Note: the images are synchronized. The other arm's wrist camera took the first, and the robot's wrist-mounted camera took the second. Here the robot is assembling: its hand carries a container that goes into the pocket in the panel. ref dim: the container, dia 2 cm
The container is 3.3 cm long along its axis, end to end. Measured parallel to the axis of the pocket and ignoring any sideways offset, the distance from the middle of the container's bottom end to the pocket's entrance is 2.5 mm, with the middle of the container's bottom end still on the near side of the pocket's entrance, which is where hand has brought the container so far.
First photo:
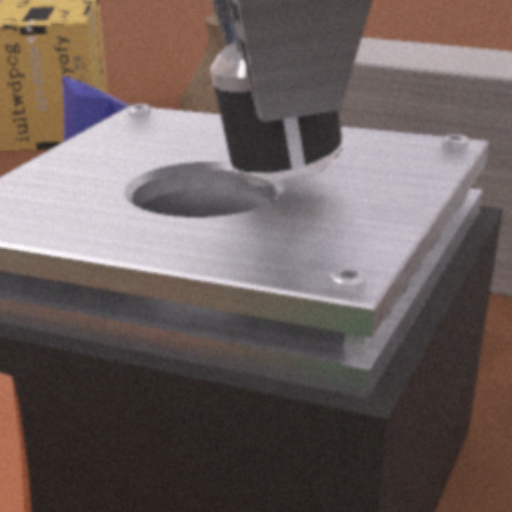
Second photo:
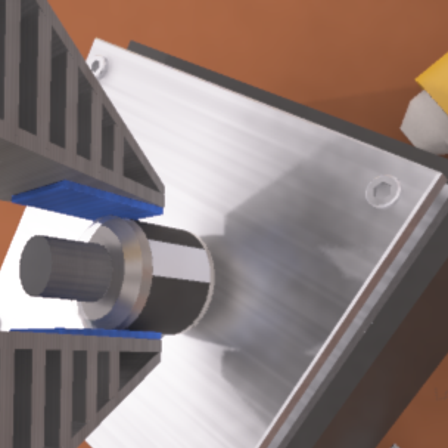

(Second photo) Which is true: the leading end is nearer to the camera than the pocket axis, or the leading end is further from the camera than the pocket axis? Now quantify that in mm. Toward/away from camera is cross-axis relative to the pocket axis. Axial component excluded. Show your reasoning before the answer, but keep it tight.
The second photo: leading end at (180, 283), pocket at (125, 289)
The first photo: leading end at (289, 167), pocket at (204, 187)
Let g be the gap along the axis, d the offset away from the second photo's camera, and s the offset downward in the second photo
s ≈ -2.8 mm
In the second photo it looks -10.4 mm out along the axis: 0.62 g + 0.78 d + 0.01 s = -10.4
In the first photo it looks 2.9 mm out along the axis: 0.94 g + 0.03 d - 0.33 s = 2.9
Solving: g = 2.6 mm, d = -15.4 mm
=> Nearer, 15.4 mm
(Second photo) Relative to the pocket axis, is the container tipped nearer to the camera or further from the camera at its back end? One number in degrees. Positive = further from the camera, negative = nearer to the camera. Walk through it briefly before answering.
If it were straight, the container would be seen about 33° from end-on
It's seen about 44° from end-on
Its back end leans 44 - 33 = 11° further from the camera, so its leading end points nearer to the camera
=> 11
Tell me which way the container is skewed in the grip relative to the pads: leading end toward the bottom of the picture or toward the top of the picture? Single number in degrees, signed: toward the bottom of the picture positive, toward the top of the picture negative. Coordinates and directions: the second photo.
0
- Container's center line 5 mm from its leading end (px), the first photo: (284, 139)
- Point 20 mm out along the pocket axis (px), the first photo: (199, 70)
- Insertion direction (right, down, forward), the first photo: [0.03, 0.81, 0.58]
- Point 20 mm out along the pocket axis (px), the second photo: (60, 279)
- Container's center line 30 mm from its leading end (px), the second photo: (51, 267)
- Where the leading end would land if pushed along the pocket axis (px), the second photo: (187, 285)
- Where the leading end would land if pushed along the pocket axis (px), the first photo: (288, 181)
